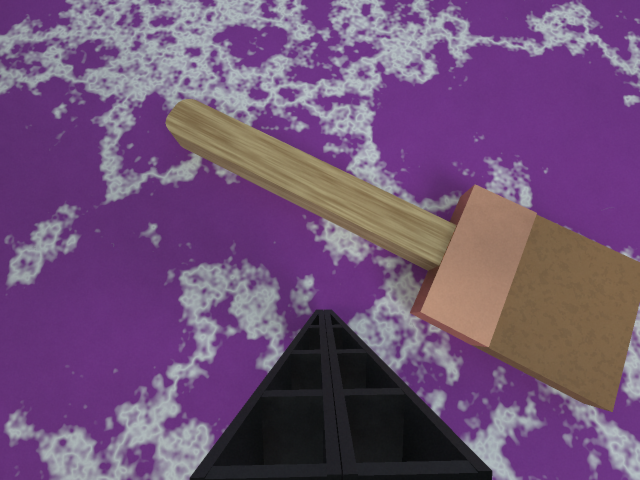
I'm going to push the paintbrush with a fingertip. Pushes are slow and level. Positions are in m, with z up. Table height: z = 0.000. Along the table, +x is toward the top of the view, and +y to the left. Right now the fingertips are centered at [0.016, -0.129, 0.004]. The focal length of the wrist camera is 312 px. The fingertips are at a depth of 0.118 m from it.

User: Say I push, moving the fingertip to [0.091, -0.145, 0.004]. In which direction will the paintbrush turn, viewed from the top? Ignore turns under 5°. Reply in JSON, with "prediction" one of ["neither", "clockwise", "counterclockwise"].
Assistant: {"prediction": "clockwise"}

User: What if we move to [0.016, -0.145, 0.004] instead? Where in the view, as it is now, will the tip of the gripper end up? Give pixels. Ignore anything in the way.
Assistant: [366, 328]
